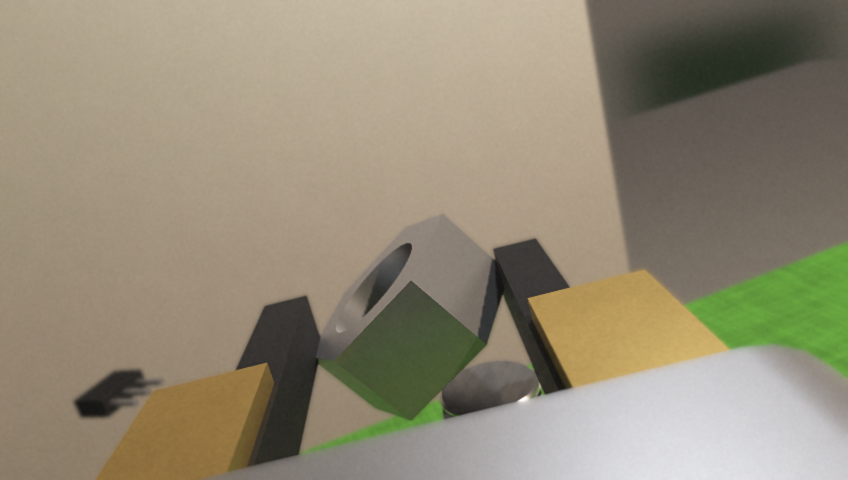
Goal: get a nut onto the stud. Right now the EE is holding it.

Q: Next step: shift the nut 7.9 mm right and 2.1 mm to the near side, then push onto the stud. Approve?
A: No. Tilt the nut's tail end 33 degrees right, pivoting on its bottom. Then make that move, and guide it straight on.
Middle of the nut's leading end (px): (441,343)
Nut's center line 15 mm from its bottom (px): (391,301)
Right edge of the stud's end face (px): (534,373)
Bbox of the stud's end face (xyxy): [441, 360, 535, 413]
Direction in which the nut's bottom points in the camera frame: [0.73, 0.64, 0.23]
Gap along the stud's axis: 12.2 mm
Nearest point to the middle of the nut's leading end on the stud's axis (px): (476,338)
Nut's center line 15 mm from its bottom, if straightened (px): (425,282)
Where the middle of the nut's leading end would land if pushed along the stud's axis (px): (453,389)
